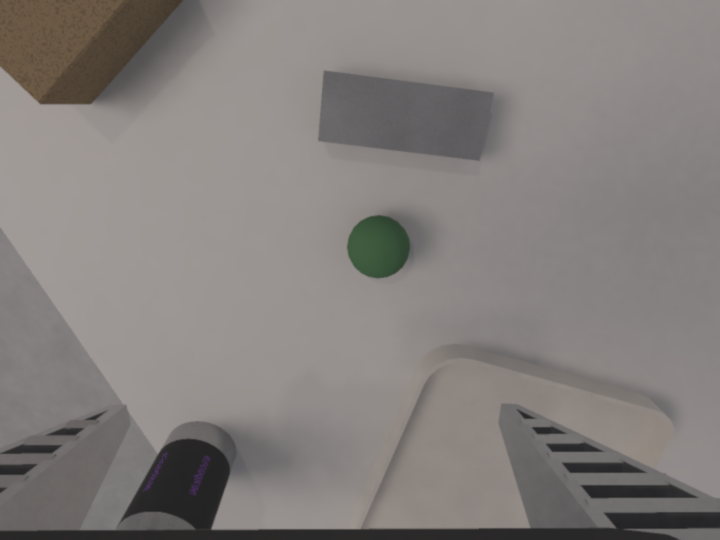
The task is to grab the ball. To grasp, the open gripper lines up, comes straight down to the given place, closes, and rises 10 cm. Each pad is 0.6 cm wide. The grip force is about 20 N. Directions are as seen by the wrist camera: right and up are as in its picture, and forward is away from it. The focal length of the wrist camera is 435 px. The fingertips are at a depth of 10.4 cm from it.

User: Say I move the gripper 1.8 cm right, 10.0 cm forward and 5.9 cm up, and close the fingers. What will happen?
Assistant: A finger catches its edge, and pushes it aside.

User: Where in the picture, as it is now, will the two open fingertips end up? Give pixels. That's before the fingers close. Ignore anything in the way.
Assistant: (279, 218) and (468, 218)

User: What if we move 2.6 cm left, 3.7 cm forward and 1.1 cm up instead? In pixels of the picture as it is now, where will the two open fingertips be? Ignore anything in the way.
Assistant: (107, 342) and (382, 341)

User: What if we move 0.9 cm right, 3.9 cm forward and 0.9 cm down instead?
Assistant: (220, 402) and (489, 401)
